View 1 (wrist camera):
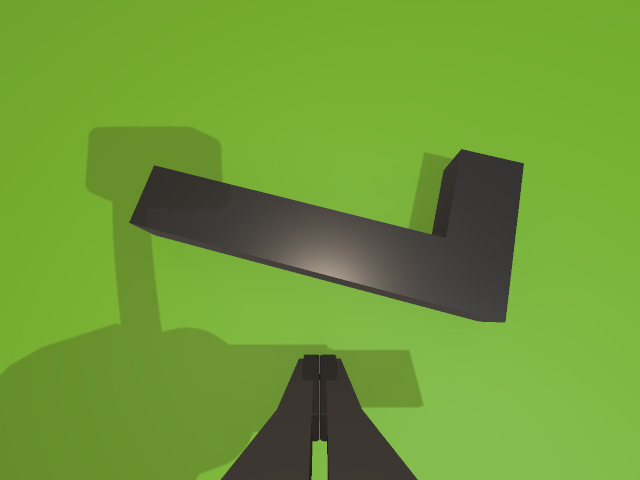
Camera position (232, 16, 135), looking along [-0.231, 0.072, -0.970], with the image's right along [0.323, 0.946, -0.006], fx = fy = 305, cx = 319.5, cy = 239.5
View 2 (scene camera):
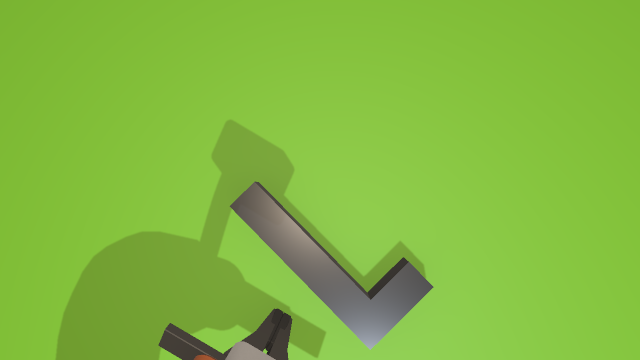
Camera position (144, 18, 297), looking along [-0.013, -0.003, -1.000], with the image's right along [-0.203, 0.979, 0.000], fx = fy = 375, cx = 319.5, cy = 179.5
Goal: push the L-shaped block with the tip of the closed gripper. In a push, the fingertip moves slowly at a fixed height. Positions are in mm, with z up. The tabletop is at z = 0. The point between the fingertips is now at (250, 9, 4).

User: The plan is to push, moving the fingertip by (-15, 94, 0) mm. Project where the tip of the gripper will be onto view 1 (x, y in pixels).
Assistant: (513, 256)

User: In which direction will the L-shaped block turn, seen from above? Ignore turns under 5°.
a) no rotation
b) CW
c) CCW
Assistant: c
